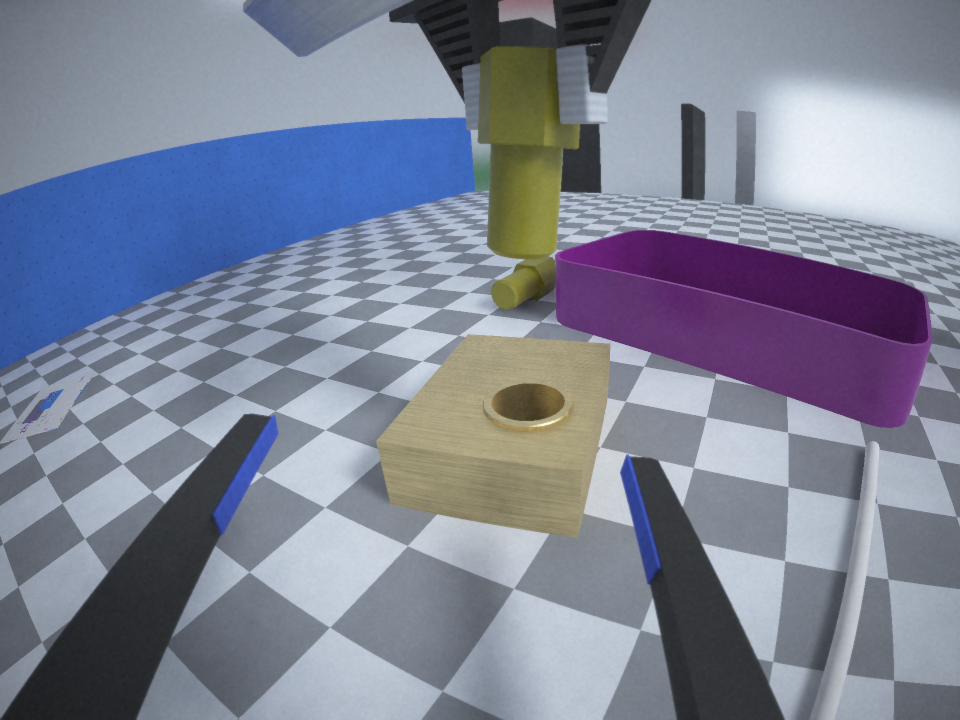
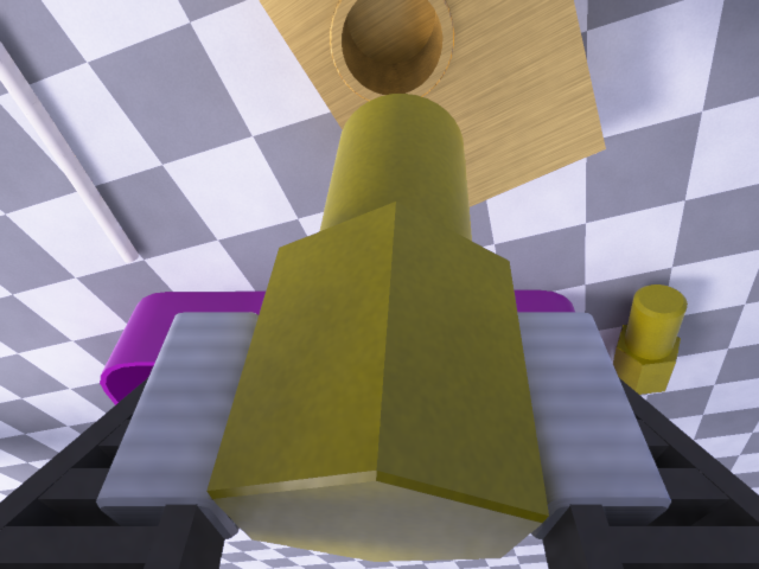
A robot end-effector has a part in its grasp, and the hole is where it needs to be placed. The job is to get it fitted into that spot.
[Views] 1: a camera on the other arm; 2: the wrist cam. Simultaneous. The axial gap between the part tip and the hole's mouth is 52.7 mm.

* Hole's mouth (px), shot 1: (528, 401)
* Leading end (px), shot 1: (521, 252)
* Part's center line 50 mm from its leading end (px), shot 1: (529, 91)
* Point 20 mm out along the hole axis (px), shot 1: (526, 349)
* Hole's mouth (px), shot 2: (392, 44)
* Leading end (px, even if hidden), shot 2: (401, 147)
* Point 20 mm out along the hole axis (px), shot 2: (393, 74)
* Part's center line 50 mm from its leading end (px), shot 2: (383, 413)
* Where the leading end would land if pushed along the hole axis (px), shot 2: (395, 47)
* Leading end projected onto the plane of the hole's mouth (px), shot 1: (527, 399)
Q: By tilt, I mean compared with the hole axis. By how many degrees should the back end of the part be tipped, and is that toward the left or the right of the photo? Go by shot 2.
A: 4°, toward the right.
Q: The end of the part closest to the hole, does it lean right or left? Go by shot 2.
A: It leans right.
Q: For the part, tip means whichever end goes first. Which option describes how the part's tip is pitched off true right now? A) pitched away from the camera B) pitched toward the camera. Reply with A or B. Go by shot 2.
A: B
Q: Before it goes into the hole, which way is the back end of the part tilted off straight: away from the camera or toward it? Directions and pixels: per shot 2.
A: The back end is tilted 5° away from the camera.
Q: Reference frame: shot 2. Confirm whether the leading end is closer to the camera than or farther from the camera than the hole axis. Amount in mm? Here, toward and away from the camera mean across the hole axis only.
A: Farther, 0.7 mm
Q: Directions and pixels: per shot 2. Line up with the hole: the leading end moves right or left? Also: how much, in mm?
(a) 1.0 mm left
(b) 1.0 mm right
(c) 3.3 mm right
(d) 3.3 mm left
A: a
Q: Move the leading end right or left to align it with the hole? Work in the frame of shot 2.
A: Left
